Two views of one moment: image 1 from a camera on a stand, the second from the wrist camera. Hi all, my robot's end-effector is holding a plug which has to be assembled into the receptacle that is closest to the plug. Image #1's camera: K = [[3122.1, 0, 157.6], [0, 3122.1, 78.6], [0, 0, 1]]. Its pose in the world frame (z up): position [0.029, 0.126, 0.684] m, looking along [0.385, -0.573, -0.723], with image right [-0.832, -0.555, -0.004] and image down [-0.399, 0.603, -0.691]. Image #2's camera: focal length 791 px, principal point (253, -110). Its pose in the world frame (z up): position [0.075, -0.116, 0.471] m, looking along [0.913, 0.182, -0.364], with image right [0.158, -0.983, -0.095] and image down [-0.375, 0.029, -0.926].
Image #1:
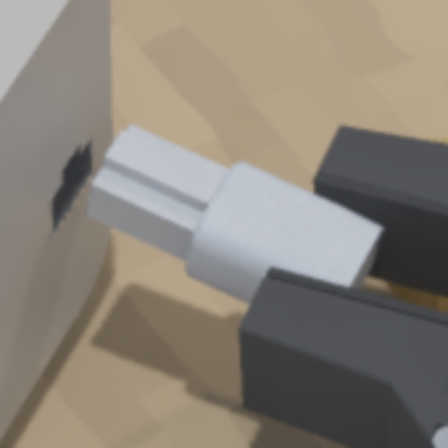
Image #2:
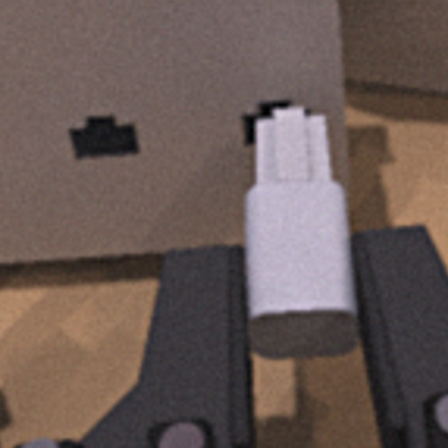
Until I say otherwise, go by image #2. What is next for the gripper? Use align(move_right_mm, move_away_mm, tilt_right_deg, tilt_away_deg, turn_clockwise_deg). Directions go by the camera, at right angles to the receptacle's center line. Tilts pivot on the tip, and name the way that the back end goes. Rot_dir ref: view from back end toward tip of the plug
align(-2.6, 2.5, 0, -9, 0)
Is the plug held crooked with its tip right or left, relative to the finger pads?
right
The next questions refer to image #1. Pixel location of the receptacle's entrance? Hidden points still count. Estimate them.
(71, 186)
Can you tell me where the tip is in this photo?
(107, 169)
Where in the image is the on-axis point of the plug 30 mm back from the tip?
(315, 265)
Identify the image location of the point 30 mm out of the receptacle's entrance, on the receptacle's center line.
(283, 258)
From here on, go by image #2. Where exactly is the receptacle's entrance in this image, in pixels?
(276, 128)
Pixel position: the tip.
(291, 130)
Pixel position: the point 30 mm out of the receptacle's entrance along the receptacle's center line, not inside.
(281, 263)
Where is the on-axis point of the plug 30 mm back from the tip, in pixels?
(301, 293)
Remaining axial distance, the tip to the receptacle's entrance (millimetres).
4 mm
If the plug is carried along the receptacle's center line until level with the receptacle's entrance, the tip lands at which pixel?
(290, 116)
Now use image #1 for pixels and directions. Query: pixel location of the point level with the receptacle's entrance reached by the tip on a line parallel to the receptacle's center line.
(80, 160)
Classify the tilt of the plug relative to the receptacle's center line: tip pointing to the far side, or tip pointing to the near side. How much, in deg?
near side, 6.6°
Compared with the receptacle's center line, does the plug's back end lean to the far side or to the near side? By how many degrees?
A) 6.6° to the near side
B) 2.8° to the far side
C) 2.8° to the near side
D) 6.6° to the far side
D
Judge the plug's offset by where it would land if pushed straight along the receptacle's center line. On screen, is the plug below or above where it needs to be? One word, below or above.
above
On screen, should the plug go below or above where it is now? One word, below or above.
below
